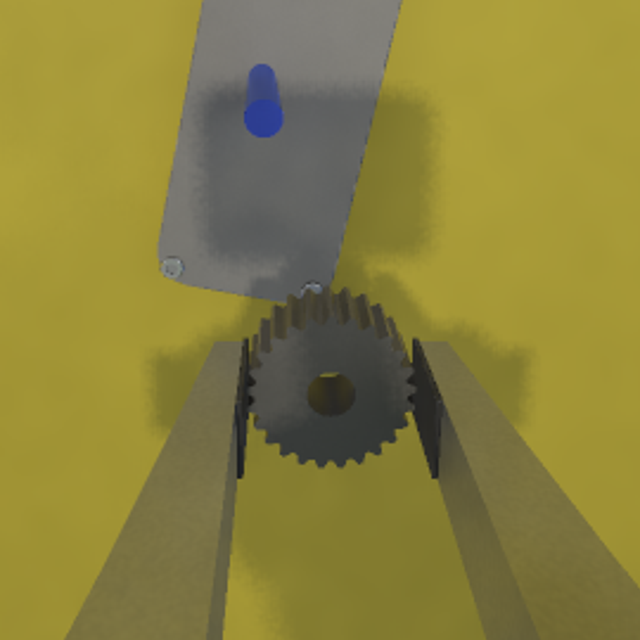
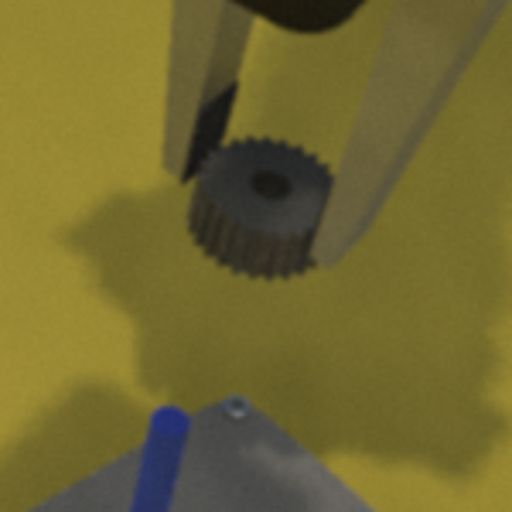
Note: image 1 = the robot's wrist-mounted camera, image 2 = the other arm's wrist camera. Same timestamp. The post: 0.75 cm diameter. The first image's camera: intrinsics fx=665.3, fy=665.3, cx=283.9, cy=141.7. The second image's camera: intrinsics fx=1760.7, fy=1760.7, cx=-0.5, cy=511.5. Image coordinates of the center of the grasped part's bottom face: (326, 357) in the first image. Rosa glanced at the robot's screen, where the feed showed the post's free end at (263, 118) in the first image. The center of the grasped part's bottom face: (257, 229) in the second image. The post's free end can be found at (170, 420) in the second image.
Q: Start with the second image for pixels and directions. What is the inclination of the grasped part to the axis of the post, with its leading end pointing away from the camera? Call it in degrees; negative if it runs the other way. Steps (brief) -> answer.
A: Leading end at (257, 229)
10 mm back along its center line: (268, 192)
If it were straight, that would be at (267, 191)
The difference has a component of 0.7 px toward the camera
At about 3.31 px/mm, that's 0.7 / 3.31 = 0.2 mm
Its rear end leans asin(0.2 / 10) = 1° that way, so its leading end points away from the camera
=> 1

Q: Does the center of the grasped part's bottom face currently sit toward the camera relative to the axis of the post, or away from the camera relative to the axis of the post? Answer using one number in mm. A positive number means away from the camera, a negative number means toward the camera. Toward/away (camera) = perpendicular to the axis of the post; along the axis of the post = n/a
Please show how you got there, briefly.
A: Leading end at (257, 229), post at (170, 420)
Gap along the axis ≈ 13.3 mm
Pushed straight on, it lands at (244, 279)
Its miss has a component of 154.7 px away from the camera
Scale that way ≈ 3.56 px/mm
Offset = 154.7 / 3.56 = 43.5 mm
=> 43.5
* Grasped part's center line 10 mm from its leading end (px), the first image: (330, 388)
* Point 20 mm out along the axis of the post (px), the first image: (265, 142)
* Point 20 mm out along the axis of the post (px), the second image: (188, 346)
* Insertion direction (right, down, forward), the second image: [-0.08, 0.63, 0.77]
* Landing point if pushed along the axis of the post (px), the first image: (320, 322)

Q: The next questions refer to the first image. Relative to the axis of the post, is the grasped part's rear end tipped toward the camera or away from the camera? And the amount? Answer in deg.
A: 1° toward
